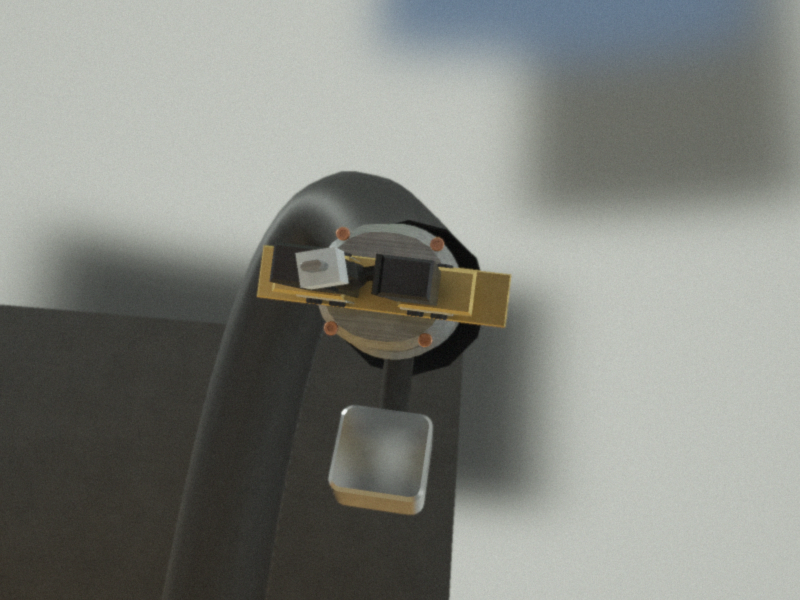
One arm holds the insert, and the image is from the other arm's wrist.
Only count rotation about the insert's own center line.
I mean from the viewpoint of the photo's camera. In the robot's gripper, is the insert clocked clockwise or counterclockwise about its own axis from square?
Counterclockwise
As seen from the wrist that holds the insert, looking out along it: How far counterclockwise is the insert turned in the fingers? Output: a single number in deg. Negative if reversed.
-16
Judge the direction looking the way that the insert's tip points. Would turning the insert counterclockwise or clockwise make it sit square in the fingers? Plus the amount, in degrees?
Counterclockwise, 16 deg
